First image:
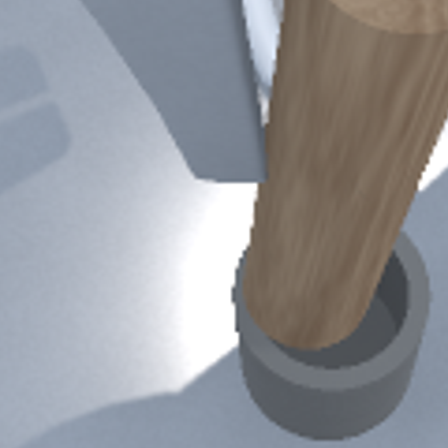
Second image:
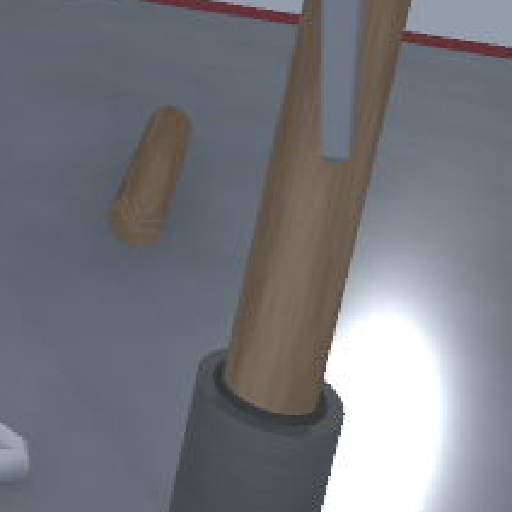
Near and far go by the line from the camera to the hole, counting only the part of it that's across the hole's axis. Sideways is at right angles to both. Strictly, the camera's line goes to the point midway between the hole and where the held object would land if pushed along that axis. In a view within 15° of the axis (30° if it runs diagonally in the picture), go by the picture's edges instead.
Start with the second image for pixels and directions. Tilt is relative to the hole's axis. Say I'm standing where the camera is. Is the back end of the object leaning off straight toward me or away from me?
Away

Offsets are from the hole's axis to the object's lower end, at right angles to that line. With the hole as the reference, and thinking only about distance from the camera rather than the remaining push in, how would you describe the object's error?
Closer to the camera than the target

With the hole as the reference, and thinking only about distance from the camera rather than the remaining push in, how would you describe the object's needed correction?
Further from the camera
